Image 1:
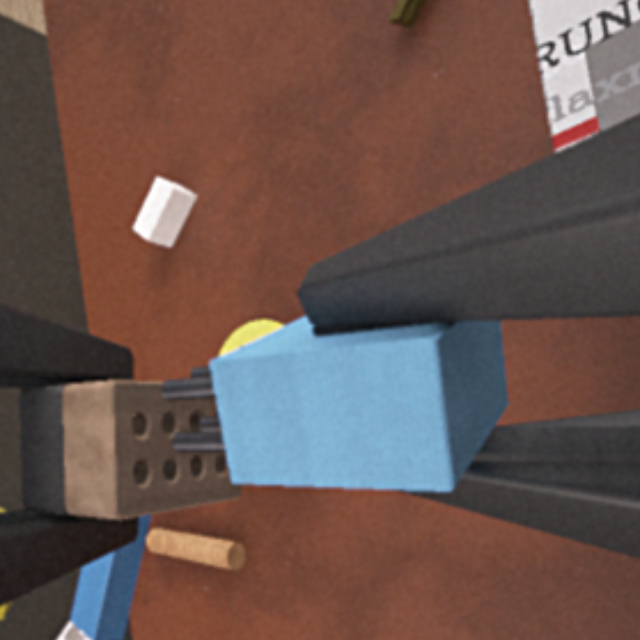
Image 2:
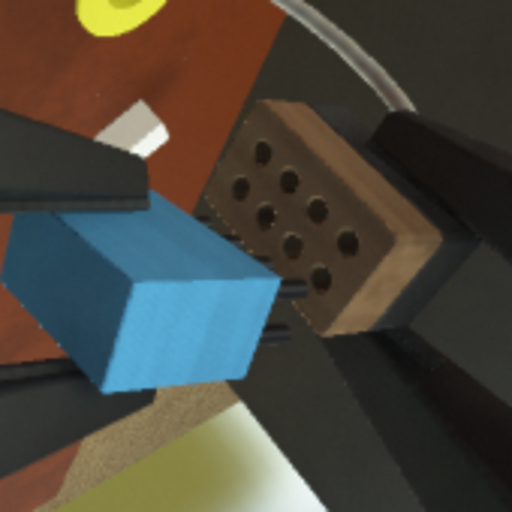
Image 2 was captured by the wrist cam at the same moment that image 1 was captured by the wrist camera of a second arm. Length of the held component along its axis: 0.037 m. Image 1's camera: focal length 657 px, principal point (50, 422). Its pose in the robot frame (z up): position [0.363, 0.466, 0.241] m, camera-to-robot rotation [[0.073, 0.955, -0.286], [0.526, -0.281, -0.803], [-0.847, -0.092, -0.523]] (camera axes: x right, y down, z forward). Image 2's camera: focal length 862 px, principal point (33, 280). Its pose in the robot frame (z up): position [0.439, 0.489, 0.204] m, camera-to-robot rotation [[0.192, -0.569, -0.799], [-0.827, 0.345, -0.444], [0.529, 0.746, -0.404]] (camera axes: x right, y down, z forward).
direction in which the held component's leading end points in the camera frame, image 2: [0.86, -0.02, 0.50]
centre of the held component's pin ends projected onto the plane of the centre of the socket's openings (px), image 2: (284, 273)
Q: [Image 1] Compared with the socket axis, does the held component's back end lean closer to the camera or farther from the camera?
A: farther
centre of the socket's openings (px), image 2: (289, 214)
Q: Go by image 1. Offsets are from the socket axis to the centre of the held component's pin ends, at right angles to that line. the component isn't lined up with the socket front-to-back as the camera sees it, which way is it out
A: forward, toward the camera
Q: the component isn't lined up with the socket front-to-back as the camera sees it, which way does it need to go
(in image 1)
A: back, away from the camera
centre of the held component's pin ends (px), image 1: (213, 394)
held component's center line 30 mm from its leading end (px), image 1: (418, 381)
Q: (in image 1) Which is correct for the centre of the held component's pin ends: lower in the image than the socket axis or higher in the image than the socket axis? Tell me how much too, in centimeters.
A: higher, 0.85 cm
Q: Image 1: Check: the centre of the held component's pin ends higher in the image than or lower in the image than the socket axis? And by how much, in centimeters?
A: higher, 0.85 cm
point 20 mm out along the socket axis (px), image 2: (202, 215)
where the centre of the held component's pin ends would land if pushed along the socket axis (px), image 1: (162, 398)
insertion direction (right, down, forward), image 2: [0.84, -0.05, 0.53]
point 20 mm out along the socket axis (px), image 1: (291, 445)
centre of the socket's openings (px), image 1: (184, 445)
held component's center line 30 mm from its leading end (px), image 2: (94, 280)
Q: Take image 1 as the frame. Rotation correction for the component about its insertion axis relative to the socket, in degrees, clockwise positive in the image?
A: +16
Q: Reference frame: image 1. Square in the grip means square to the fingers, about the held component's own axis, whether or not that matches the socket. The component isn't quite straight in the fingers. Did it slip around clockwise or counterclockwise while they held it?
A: It slipped around clockwise, 28 degrees.
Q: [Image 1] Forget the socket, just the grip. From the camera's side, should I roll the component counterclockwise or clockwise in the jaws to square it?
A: counterclockwise
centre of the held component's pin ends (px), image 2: (243, 276)
